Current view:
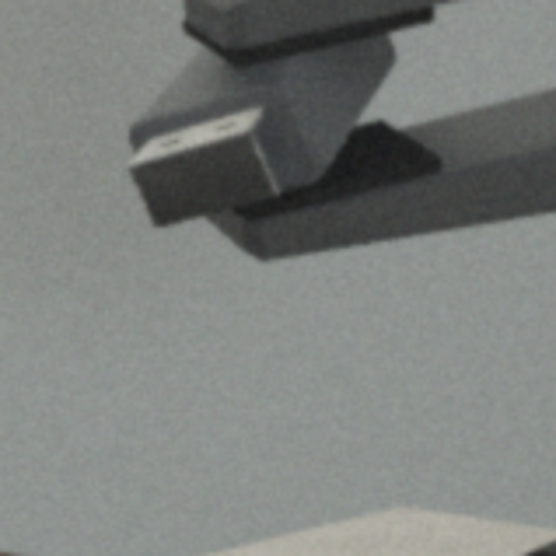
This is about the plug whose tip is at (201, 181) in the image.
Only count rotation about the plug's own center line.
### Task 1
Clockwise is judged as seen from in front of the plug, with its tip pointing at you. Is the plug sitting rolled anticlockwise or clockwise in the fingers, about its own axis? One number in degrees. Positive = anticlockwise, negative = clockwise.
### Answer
19
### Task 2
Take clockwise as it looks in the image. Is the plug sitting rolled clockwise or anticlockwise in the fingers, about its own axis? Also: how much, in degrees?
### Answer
anticlockwise, 19°
